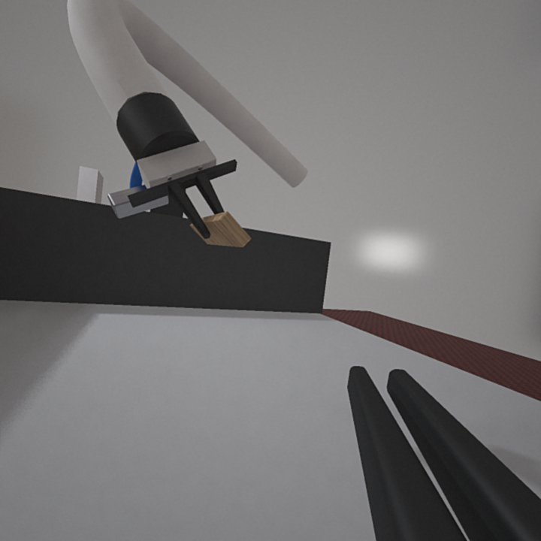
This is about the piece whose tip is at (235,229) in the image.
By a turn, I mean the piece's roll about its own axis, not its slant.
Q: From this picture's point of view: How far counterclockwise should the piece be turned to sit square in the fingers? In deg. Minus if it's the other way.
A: -20
